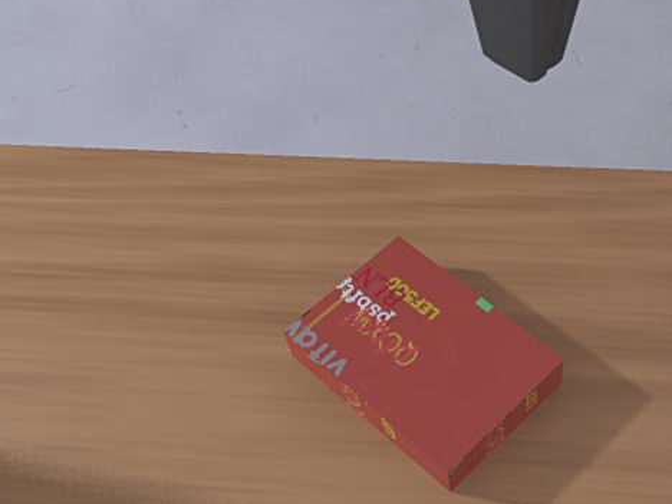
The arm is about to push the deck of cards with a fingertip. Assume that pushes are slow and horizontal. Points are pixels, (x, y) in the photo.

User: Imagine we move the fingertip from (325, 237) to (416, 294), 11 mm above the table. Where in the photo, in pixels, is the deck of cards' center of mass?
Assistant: (423, 357)

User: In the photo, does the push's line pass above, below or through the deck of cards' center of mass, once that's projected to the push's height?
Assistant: Above it

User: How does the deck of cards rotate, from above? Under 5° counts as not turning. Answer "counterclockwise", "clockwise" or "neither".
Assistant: clockwise
